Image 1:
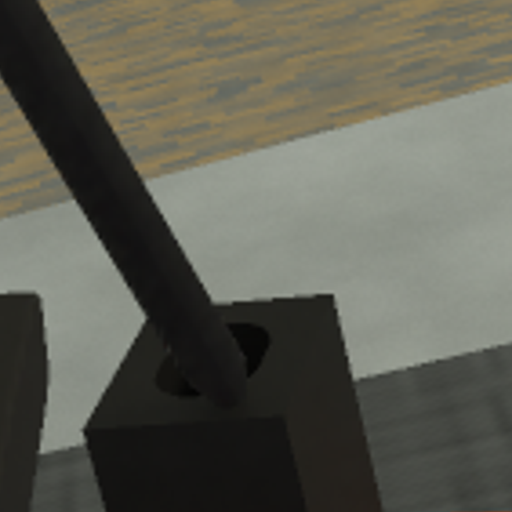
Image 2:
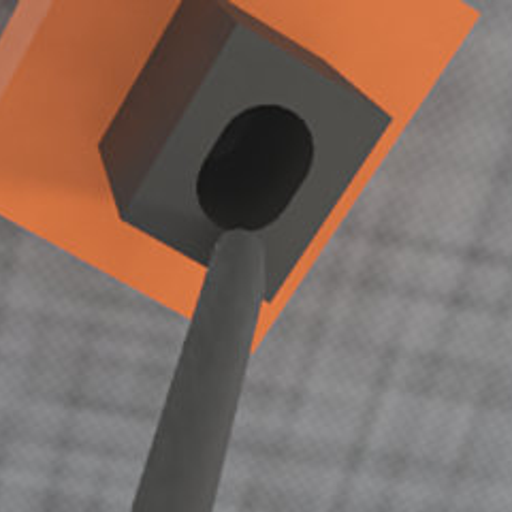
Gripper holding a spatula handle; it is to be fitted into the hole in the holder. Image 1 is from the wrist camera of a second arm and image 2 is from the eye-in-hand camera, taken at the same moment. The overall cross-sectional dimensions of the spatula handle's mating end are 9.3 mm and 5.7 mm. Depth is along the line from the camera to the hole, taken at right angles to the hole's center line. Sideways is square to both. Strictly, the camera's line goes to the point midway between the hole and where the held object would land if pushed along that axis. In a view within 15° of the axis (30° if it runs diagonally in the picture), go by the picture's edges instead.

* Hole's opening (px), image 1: (213, 358)
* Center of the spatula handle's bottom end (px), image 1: (227, 390)
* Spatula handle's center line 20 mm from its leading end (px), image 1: (136, 236)
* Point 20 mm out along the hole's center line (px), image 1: (167, 179)
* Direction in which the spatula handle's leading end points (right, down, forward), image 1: [0.40, 0.78, 0.48]
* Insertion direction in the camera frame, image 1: [0.21, 0.92, 0.32]
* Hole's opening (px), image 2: (254, 169)
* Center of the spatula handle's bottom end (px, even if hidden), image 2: (243, 254)
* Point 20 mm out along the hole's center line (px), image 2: (287, 217)
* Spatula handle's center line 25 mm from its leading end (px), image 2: (215, 354)
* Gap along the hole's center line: 1.1 mm
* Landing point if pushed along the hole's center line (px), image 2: (242, 251)
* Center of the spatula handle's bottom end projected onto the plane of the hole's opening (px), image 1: (229, 400)

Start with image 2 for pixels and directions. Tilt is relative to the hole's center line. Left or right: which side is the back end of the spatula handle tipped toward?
Left

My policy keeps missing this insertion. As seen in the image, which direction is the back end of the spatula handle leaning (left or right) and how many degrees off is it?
Left, 16 degrees

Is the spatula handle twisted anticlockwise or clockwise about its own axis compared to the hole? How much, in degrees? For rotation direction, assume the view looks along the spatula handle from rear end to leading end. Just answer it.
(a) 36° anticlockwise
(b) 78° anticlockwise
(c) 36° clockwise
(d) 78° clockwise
a

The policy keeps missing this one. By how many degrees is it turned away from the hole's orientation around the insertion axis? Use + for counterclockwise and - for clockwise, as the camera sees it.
36°

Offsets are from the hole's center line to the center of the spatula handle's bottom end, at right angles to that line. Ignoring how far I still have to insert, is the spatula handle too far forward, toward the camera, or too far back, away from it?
It's too far back.

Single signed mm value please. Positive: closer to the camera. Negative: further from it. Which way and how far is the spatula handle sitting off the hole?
-7.3

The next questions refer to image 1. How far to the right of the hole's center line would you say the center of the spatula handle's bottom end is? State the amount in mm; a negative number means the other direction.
0.6
